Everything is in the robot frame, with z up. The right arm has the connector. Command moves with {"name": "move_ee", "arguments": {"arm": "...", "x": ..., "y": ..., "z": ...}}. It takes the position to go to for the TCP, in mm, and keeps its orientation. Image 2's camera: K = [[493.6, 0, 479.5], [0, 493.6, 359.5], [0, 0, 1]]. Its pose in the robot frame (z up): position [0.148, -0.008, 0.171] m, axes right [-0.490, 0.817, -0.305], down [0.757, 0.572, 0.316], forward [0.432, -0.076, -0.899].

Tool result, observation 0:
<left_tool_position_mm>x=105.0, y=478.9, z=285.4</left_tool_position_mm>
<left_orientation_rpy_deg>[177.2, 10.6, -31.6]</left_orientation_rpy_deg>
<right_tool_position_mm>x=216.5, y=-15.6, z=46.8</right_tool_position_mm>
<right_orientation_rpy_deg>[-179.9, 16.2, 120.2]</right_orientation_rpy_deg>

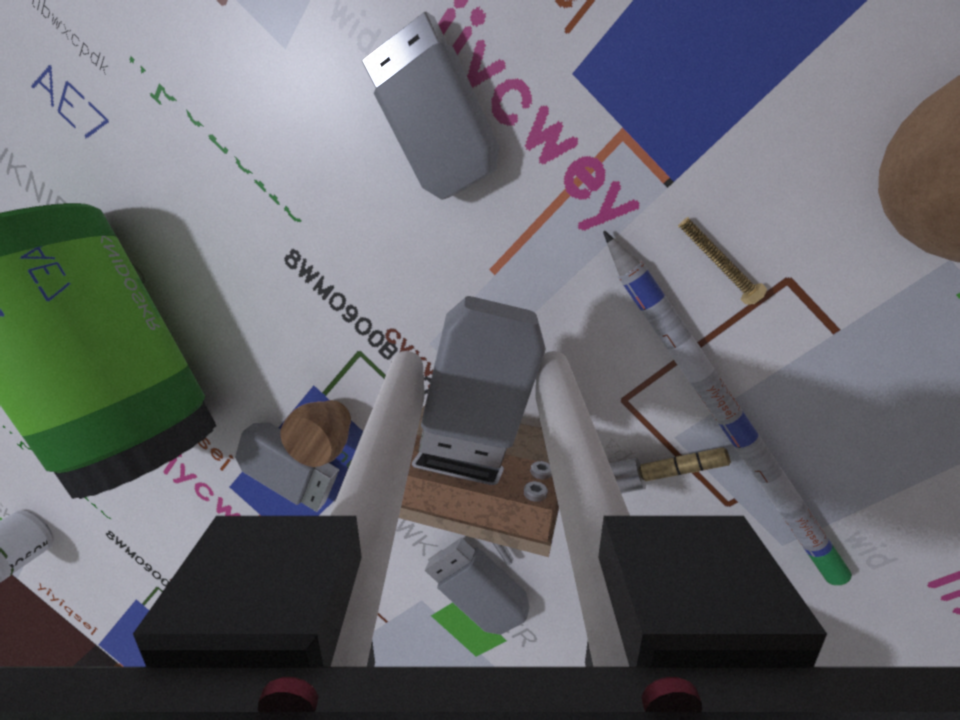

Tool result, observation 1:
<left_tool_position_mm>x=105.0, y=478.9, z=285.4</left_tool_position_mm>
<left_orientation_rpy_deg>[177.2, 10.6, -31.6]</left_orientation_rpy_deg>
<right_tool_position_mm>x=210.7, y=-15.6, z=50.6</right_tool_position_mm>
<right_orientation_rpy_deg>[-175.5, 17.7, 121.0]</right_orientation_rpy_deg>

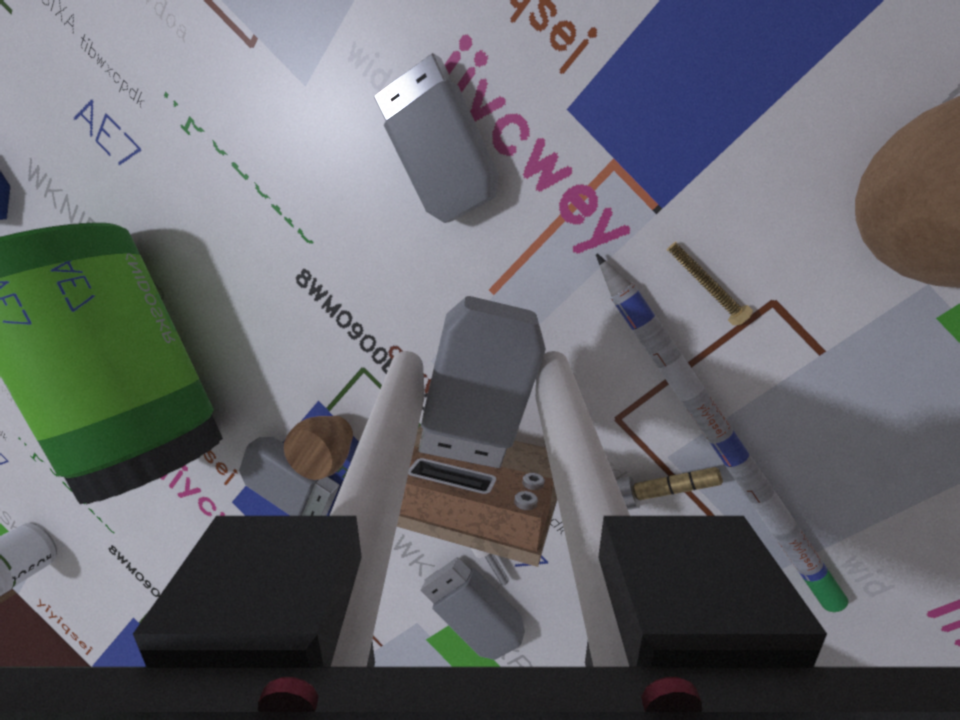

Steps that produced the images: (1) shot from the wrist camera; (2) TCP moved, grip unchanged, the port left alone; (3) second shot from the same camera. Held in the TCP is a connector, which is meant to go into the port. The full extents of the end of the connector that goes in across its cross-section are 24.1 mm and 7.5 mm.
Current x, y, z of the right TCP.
x=210.7, y=-15.6, z=50.6
